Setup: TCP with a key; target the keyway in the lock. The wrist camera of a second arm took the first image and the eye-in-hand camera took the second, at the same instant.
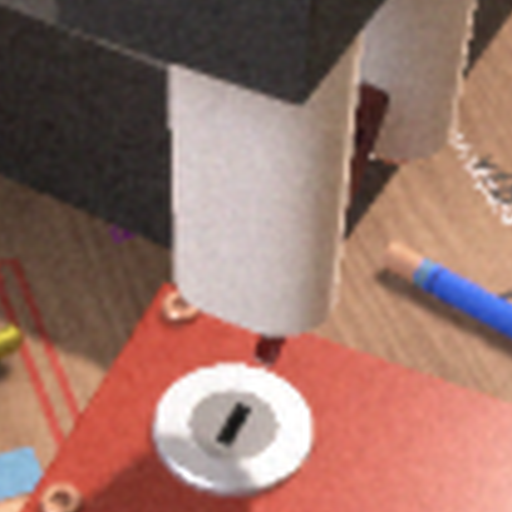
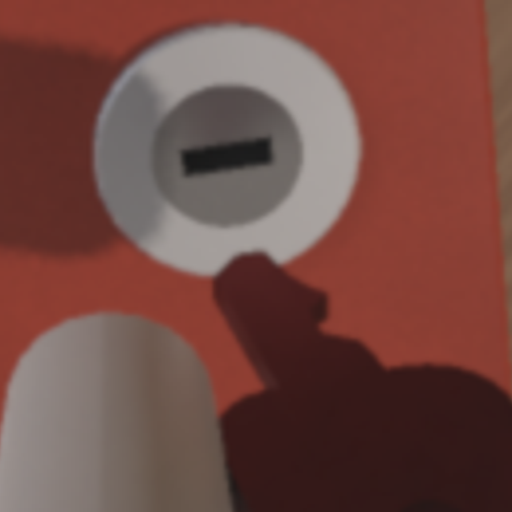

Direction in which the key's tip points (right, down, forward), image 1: [-0.22, 0.63, 0.75]
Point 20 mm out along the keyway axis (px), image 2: (247, 238)
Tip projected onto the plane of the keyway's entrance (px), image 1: (258, 432)
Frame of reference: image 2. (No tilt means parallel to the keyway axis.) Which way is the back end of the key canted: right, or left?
It's canted right.
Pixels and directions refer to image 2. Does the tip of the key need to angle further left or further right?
Further right
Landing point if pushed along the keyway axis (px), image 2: (233, 196)
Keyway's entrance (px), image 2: (227, 156)
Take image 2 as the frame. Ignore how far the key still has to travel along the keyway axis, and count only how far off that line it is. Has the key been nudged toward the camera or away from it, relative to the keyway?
Away from it
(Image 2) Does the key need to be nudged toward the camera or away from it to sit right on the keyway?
Toward it
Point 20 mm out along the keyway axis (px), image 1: (242, 332)
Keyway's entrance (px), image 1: (233, 424)
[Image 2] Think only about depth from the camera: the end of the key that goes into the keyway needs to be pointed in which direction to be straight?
Away from the camera
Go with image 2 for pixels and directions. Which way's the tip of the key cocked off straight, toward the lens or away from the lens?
Toward
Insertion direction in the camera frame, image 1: [-0.03, 0.54, 0.84]
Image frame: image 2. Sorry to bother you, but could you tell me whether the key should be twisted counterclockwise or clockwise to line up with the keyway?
Counterclockwise
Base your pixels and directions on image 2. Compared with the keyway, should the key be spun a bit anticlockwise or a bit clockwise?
anticlockwise
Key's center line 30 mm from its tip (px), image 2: (389, 477)
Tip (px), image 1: (266, 361)
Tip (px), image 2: (249, 263)
